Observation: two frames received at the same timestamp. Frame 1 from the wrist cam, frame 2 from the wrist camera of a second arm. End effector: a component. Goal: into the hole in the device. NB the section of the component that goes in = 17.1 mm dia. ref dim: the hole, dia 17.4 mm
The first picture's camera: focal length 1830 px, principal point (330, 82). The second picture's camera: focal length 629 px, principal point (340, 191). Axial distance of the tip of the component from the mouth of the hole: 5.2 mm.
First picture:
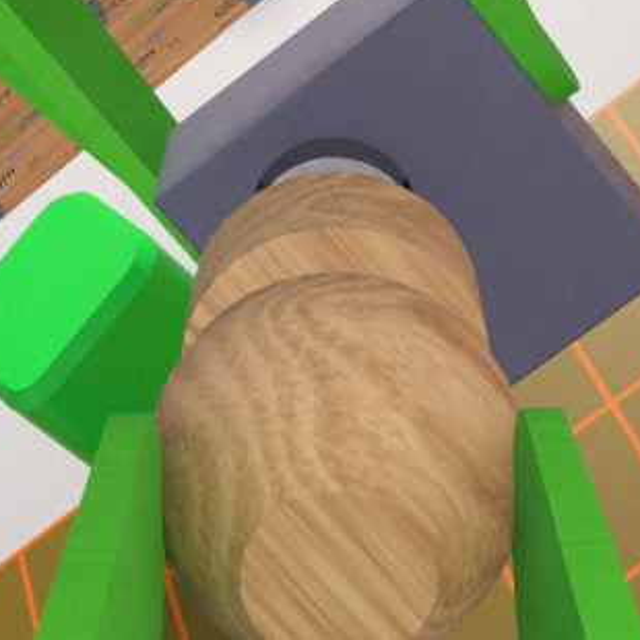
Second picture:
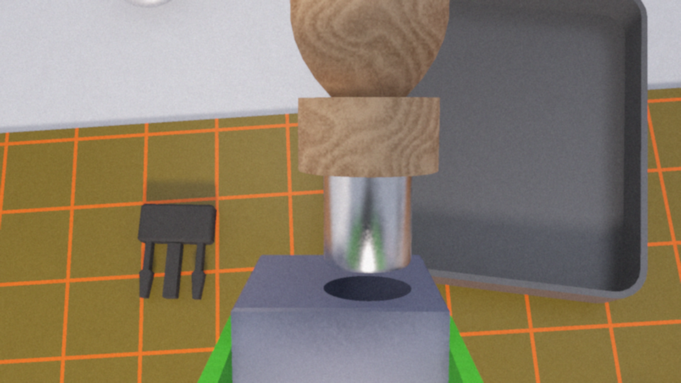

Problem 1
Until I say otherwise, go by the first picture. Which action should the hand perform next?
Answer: It's lined up and straight, so push it straight in.
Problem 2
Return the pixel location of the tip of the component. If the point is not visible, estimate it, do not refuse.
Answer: (334, 233)
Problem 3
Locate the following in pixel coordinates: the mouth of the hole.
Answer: (333, 214)
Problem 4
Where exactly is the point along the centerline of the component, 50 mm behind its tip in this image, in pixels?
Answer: (337, 478)
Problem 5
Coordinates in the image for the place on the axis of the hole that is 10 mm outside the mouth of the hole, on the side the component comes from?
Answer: (334, 251)
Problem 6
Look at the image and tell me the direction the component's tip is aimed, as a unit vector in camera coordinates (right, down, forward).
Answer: [0.00, -0.30, 0.96]
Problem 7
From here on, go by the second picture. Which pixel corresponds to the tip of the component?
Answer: (367, 262)
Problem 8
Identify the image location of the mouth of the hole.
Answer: (367, 287)
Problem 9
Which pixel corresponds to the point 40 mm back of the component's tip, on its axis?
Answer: (368, 53)
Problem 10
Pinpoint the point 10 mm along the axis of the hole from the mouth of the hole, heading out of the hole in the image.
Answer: (367, 237)
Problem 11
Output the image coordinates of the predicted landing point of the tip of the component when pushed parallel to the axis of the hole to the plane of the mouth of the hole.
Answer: (367, 287)
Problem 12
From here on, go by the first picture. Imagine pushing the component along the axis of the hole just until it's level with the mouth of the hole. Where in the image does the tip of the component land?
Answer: (333, 214)
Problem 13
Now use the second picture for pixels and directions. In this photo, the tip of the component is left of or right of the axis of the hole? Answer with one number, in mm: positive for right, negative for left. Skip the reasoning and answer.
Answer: 0.0
